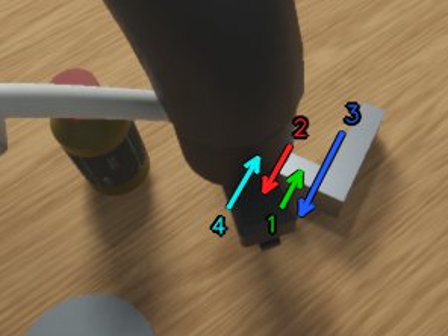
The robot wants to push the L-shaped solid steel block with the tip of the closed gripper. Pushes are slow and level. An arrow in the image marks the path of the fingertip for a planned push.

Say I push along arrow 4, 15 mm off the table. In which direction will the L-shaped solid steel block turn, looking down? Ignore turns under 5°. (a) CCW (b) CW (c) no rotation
b
